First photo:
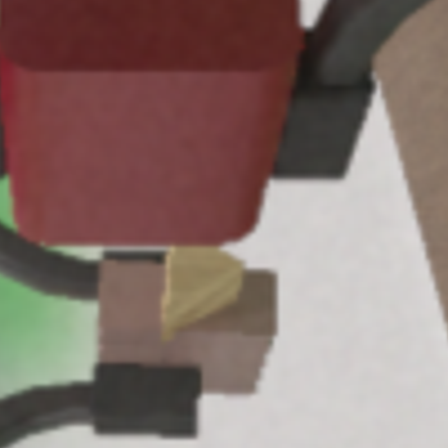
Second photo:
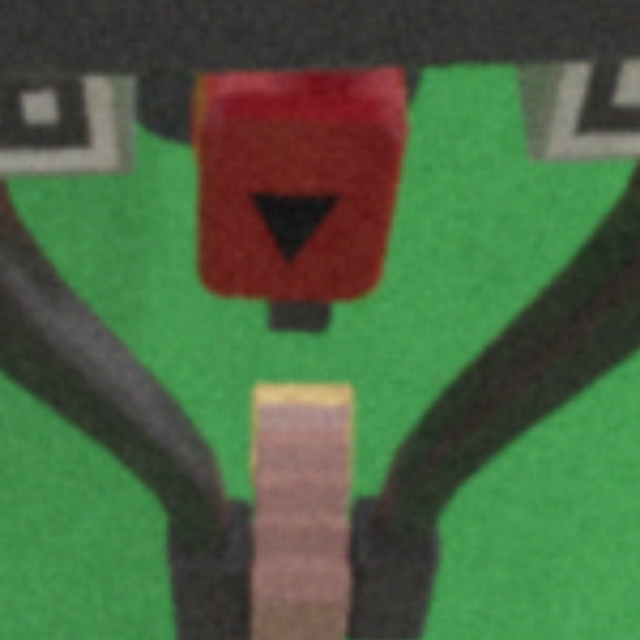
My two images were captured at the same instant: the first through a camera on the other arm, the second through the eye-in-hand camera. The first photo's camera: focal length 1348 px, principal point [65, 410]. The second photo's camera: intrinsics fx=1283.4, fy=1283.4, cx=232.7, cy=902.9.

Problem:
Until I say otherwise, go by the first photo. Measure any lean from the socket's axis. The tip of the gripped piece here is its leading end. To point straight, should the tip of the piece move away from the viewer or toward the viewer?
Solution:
away

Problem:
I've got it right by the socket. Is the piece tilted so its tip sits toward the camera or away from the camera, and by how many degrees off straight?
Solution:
Tip toward the camera, 4°

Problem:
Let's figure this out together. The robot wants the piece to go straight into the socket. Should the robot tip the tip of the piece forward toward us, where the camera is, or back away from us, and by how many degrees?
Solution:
Back away from us, 4 degrees.

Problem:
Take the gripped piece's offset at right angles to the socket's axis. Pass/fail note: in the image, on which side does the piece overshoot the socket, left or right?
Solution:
Right
